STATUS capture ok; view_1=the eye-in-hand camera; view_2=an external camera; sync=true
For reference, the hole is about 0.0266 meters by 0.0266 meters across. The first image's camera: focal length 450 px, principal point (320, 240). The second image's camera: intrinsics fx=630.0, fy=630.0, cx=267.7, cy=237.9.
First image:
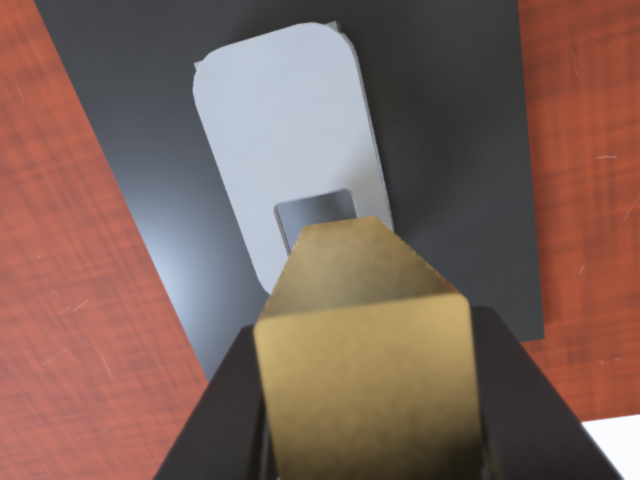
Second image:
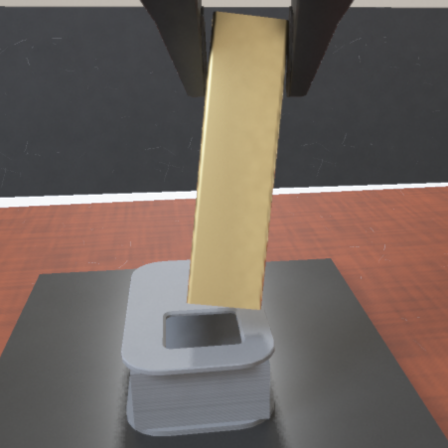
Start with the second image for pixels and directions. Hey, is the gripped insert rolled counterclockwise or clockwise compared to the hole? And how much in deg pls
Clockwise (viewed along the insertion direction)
5.9° clockwise
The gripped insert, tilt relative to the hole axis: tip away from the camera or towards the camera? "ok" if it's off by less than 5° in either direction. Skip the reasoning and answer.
towards
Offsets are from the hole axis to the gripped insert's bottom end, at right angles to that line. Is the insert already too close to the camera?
Yes
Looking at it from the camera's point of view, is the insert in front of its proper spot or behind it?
front
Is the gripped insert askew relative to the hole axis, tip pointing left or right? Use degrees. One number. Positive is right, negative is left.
-7.1
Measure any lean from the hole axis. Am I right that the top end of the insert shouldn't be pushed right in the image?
Yes
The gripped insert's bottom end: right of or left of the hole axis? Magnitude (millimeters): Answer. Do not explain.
8.0 mm right
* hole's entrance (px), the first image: (321, 233)
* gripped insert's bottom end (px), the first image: (344, 258)
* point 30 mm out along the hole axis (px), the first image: (312, 274)
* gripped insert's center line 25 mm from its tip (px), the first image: (348, 275)
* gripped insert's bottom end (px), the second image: (224, 299)
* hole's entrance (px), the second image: (202, 326)
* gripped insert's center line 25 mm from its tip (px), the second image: (231, 229)
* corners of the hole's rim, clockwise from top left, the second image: (165, 312), (235, 308), (243, 342), (165, 348)
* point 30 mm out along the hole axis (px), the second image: (199, 250)
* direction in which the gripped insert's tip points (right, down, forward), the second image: [-0.10, 0.99, 0.08]
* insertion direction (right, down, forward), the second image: [0.00, 0.94, 0.35]
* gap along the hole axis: 12.8 mm
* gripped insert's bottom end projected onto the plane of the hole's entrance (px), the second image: (225, 332)
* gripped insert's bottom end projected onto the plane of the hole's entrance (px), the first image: (346, 241)
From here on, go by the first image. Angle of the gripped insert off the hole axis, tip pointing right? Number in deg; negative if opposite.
-1.8
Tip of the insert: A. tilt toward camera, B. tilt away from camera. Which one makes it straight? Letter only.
A
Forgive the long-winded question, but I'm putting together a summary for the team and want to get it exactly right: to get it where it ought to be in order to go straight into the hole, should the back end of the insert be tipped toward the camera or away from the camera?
Away
